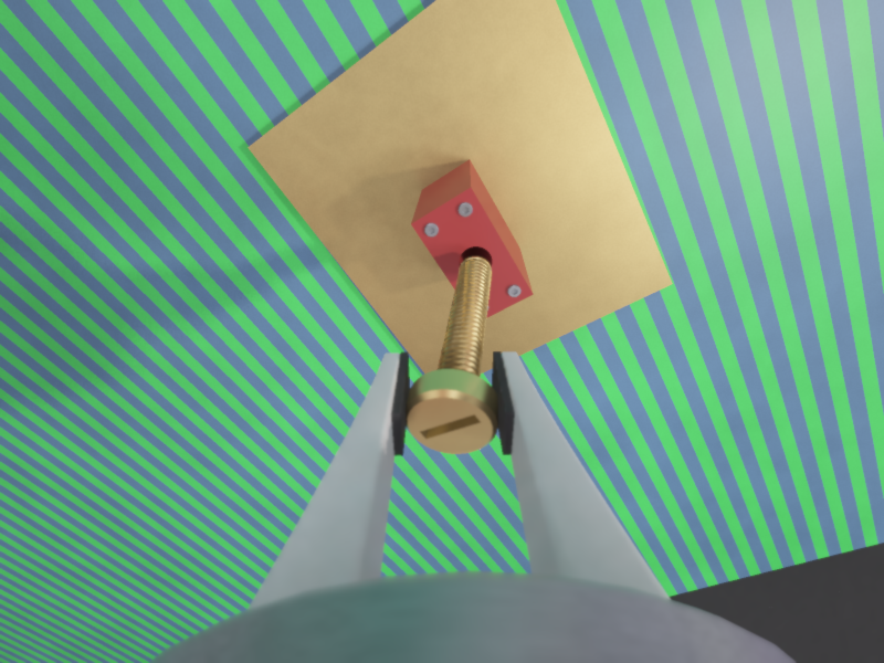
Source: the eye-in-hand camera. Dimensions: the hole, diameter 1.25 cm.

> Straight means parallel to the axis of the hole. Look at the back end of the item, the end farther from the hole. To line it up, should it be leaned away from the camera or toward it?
Toward it
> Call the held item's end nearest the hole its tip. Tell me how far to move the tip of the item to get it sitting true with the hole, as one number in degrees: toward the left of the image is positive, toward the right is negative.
6°
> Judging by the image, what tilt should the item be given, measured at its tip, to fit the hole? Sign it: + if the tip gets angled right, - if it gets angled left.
-6°
